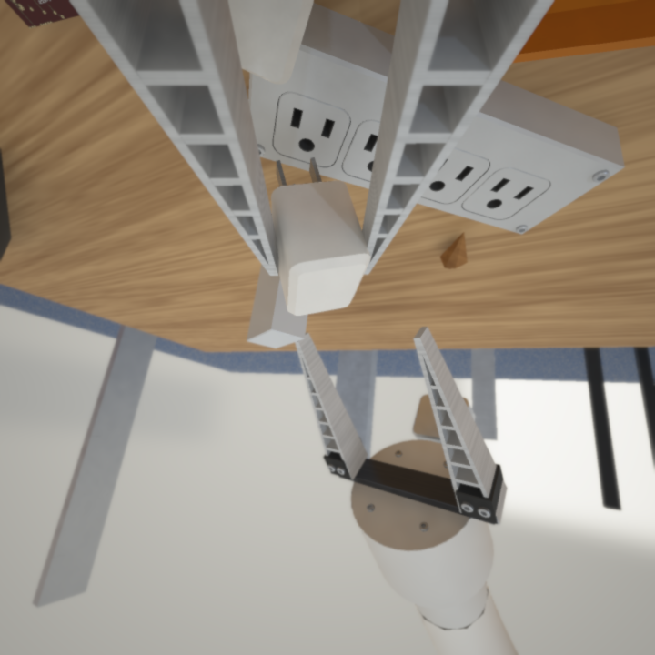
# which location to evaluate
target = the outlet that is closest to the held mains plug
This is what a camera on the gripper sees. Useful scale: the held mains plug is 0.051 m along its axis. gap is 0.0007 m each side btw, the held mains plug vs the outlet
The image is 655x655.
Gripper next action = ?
Tilt the held mains plug's back end 20° to the left and 6° further from the camera, pivoting on its tip. Turn it 7° clockwise, as seen from its back end. Shift the held mains plug 0.0031 m to the right. Then slide it straight in.
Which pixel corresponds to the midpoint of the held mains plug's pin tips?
[294, 176]
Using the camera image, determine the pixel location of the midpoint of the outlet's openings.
[309, 134]
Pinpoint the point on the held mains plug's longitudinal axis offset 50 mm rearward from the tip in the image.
[326, 289]
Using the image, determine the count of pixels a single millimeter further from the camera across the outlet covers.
2.0
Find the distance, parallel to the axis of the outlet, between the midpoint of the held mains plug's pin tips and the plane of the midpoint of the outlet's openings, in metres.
0.0224 m
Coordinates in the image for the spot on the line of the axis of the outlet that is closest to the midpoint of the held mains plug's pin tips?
[302, 178]
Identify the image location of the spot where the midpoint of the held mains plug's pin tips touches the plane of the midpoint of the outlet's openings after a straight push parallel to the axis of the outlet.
[302, 131]
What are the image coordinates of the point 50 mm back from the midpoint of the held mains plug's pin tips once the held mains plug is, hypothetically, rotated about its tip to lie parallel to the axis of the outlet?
[273, 295]
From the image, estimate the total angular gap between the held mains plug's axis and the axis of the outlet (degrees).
21°
